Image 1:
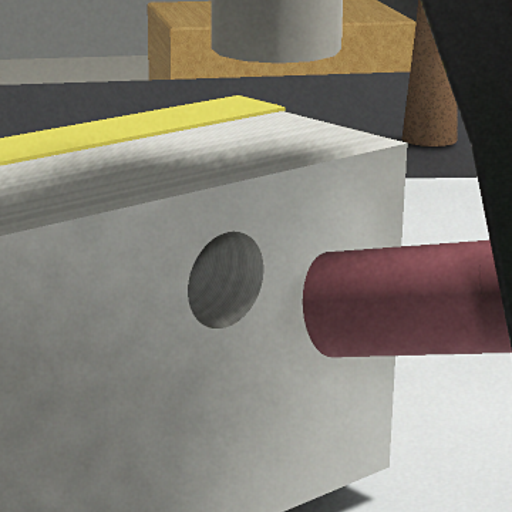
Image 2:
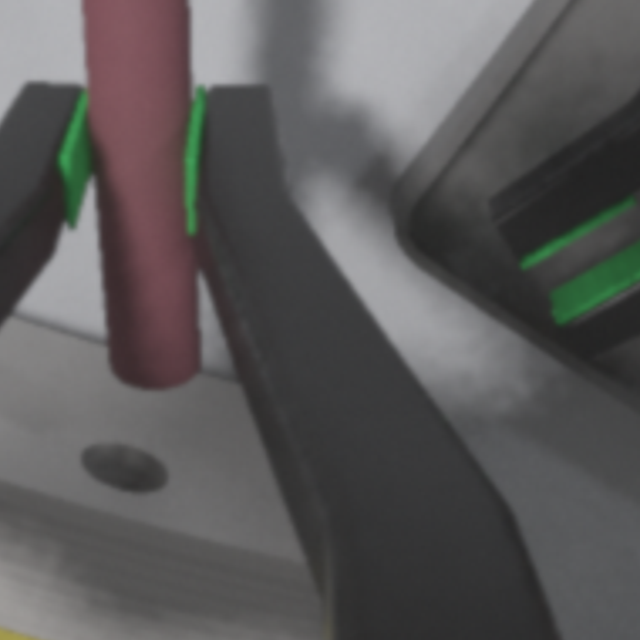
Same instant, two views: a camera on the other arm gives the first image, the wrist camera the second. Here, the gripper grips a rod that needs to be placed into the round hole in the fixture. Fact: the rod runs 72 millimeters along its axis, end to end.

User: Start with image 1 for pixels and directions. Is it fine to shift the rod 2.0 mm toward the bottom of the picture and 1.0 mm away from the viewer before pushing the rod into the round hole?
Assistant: No. Tilt the rod's tail end 20 deg toward the bottom of the picture and 7 deg toward the viewer, pivoting on its tip. Then make that move, and guide it straight in.
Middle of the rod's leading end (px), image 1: (331, 304)
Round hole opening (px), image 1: (226, 280)
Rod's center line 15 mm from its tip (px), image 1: (434, 299)
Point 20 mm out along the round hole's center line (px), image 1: (327, 319)
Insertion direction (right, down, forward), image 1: [-0.66, -0.30, 0.69]
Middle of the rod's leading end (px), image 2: (155, 361)
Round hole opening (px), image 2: (124, 467)
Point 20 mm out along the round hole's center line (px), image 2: (156, 358)
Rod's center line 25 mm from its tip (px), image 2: (146, 218)
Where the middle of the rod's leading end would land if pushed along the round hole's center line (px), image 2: (122, 474)
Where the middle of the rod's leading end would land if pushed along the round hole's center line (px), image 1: (226, 265)
